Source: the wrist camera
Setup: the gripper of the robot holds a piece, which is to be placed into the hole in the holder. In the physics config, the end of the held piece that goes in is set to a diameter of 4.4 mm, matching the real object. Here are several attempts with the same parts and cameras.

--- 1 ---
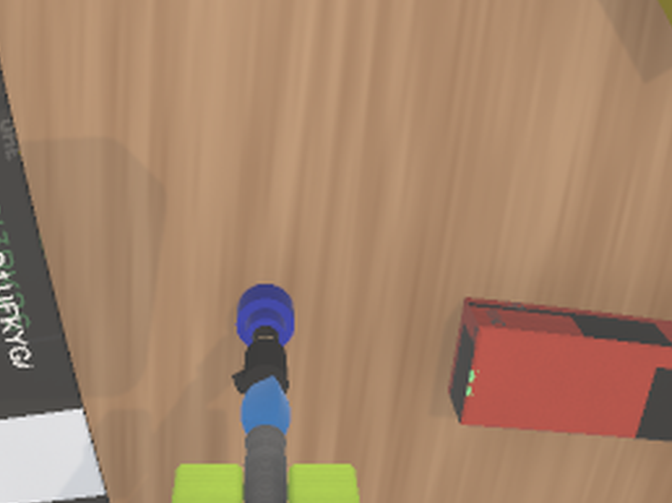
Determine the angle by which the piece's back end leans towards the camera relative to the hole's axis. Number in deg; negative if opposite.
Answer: 0

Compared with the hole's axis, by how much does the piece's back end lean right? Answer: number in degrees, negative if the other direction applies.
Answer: 0

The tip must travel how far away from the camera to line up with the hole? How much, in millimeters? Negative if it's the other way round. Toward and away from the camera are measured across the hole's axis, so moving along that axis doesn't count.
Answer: 0.0

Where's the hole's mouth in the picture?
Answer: (265, 337)

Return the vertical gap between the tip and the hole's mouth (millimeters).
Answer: 3.5 mm

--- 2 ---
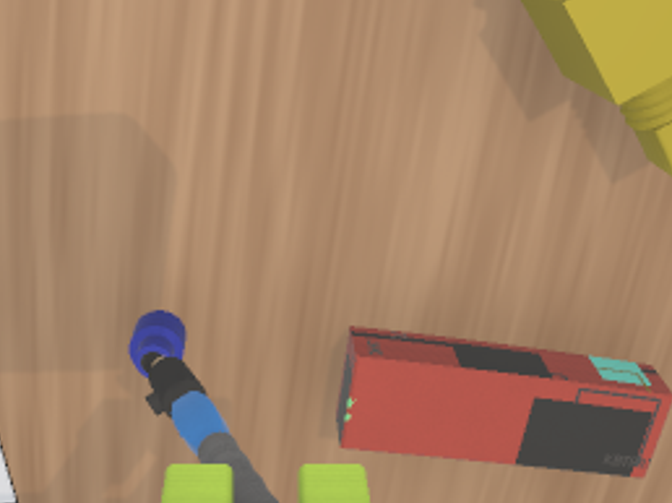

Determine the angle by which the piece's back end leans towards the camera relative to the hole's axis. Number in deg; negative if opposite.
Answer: 9

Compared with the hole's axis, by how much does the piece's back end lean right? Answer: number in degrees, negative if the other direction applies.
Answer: 18

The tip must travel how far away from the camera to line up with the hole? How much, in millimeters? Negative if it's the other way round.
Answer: 7.2

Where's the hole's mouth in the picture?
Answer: (153, 363)

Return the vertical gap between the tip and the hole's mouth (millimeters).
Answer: 14.2 mm

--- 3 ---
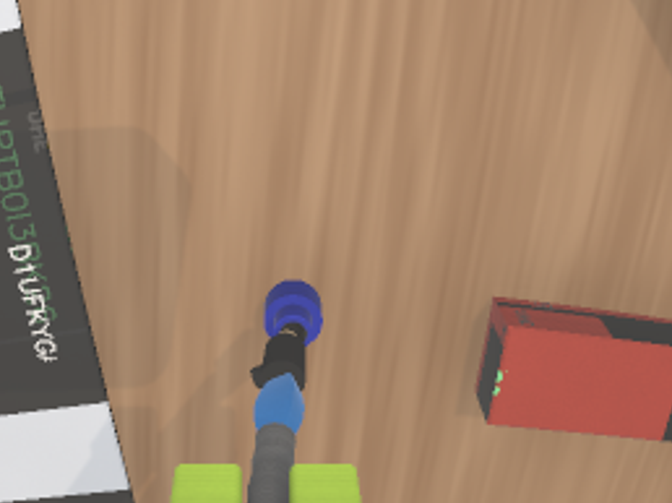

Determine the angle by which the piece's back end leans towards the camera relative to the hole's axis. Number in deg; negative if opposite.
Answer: -1

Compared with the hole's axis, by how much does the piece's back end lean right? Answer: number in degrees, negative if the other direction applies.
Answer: -3

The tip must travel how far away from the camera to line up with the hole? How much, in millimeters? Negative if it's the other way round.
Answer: 0.3

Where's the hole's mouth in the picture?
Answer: (293, 334)

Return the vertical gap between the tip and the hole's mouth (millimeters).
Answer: 3.1 mm

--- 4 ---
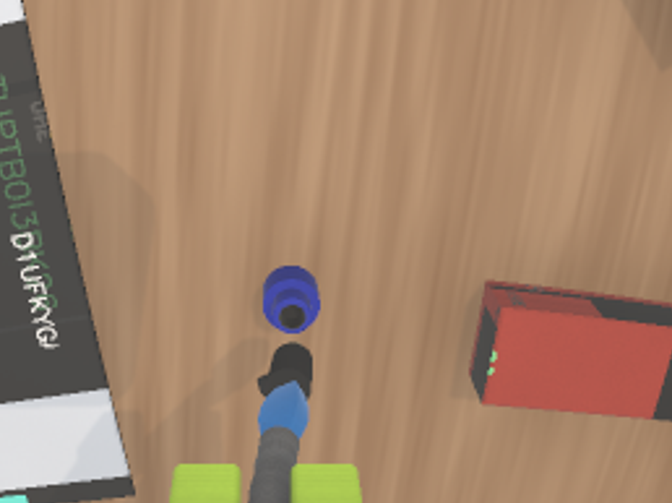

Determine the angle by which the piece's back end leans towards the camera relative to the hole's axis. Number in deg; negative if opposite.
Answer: 1

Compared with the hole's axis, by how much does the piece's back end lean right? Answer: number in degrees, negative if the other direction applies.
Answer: -5

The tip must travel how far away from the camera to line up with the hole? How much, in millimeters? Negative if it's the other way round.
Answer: -3.5

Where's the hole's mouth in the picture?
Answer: (292, 317)

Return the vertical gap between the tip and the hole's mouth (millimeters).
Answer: 8.4 mm

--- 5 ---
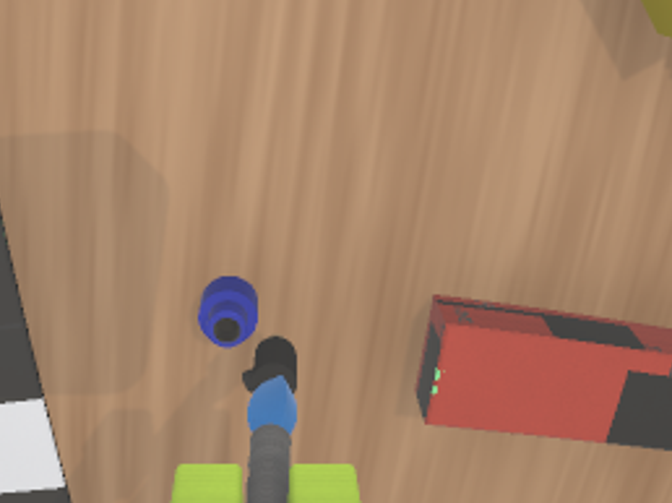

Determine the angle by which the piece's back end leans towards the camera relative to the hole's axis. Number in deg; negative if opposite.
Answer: 0

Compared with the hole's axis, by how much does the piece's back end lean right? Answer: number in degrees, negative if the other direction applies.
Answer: -2

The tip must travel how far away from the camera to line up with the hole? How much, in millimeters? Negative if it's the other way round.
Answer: -2.0

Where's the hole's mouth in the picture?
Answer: (226, 330)

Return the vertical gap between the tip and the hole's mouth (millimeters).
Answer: 1.0 mm
